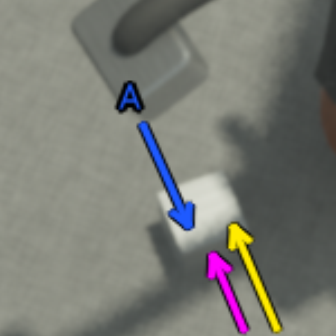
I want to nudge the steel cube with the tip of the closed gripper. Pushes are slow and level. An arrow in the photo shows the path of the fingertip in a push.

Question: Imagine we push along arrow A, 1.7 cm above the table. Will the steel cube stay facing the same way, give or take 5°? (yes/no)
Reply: no
